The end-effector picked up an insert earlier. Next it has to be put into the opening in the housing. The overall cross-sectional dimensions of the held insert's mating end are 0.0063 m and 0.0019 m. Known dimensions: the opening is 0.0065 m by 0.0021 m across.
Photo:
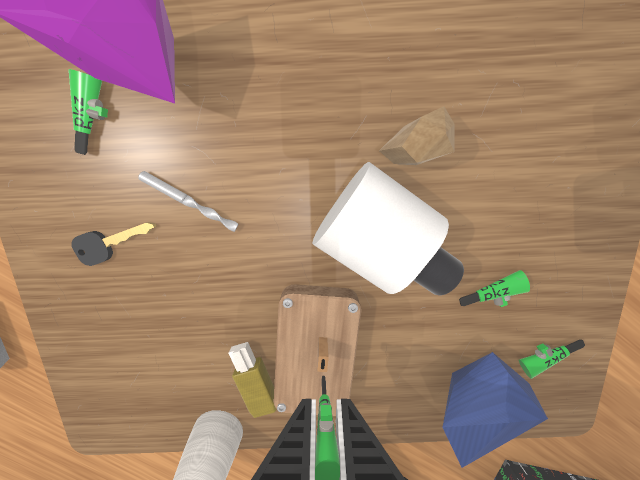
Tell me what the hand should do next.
Swing the insert's back end 6 degrees nearer to the camera, pivoting on its leading end. Twist it 5 degrees clockwise, as seen from its back end. Shift the insert 2 mm further from the camera. Then slide it straight in.

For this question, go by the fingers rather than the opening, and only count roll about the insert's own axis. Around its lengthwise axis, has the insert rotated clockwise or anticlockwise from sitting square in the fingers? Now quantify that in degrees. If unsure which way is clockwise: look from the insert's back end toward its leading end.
0 degrees

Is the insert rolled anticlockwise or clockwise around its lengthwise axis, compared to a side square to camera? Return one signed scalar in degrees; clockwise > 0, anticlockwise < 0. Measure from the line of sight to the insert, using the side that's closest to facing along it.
+2

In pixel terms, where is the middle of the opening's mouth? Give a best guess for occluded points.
(322, 364)

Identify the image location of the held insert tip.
(323, 379)

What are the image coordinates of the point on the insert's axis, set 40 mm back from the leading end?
(327, 473)

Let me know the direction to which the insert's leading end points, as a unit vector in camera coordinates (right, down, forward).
[-0.03, -0.34, 0.94]

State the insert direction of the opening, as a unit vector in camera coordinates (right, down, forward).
[-0.01, -0.24, 0.97]

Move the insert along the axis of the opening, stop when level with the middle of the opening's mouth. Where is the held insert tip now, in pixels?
(323, 360)

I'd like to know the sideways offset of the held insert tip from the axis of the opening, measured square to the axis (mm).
2 mm

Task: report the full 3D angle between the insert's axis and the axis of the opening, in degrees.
6 degrees
